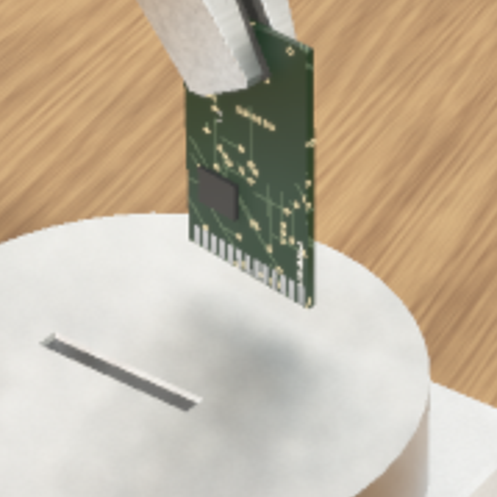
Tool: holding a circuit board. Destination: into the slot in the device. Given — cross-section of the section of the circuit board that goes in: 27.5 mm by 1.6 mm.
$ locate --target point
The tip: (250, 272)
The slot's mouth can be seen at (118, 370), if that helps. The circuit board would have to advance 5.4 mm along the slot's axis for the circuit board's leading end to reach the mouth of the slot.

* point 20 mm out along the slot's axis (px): (111, 265)
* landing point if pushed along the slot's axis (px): (251, 300)
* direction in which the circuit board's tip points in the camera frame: [0.05, 0.88, 0.47]
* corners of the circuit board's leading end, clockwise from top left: (189, 240), (196, 237), (315, 306), (308, 310)
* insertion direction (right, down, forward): [0.06, 0.88, 0.47]
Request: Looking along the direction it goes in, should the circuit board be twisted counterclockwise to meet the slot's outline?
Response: Yes.
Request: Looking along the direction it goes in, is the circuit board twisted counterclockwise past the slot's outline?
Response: No.
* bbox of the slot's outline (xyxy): [43, 335, 197, 408]
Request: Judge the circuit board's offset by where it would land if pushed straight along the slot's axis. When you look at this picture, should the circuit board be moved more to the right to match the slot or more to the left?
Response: left
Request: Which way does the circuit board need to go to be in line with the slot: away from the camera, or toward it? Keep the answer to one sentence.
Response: It needs to go toward the camera.
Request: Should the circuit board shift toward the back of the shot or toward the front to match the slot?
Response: Toward the front
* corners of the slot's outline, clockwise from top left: (43, 343), (55, 335), (197, 399), (185, 408)
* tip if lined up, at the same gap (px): (116, 342)
